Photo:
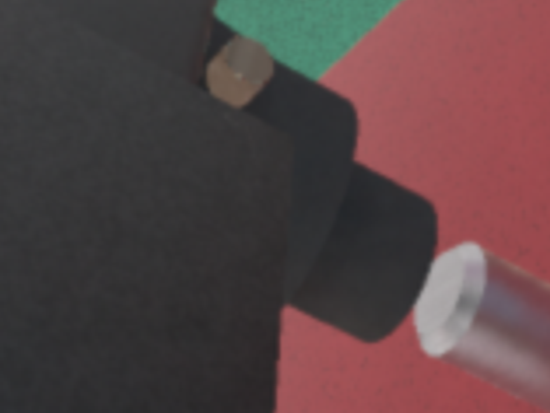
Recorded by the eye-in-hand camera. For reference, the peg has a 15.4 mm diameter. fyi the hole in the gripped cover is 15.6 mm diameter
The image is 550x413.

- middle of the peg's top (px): (438, 291)
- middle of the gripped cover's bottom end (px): (396, 268)
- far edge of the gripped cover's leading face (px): (369, 255)
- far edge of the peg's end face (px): (421, 282)
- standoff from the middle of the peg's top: 8.5 mm
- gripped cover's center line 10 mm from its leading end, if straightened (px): (331, 235)
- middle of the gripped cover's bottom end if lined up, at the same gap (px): (386, 264)
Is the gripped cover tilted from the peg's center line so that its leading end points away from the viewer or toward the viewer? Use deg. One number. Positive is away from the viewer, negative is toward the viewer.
0
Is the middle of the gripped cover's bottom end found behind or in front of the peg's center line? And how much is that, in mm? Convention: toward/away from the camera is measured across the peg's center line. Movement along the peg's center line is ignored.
3.3 mm in front
